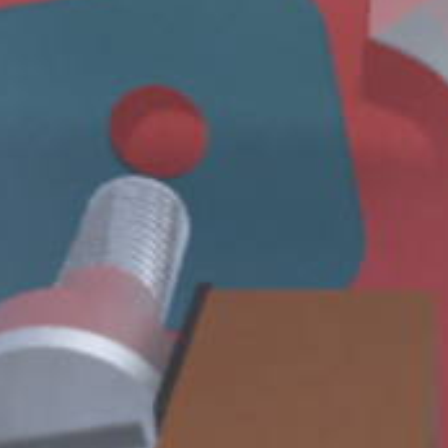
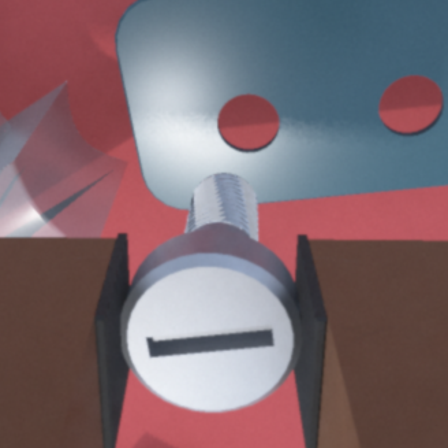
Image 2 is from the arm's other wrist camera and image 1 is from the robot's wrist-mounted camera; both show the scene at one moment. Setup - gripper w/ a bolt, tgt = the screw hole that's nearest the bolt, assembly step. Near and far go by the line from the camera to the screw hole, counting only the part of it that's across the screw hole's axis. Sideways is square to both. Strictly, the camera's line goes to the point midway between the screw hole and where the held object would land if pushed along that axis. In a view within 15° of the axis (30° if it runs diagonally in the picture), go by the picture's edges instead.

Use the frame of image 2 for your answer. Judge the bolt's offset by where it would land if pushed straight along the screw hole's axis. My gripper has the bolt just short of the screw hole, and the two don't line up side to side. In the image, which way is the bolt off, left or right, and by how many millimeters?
Left, 2.1 mm
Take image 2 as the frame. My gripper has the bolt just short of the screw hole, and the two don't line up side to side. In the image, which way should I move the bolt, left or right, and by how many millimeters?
Right, 2.1 mm
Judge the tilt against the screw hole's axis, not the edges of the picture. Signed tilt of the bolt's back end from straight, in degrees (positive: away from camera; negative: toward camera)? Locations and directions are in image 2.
-7°
